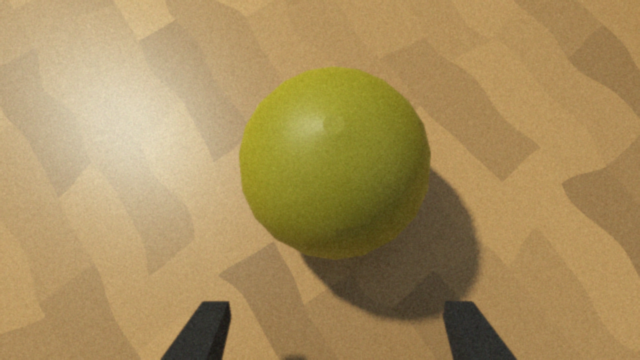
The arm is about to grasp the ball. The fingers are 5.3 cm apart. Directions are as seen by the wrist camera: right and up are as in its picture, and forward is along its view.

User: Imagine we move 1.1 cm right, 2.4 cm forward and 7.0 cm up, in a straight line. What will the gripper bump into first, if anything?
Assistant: The ball
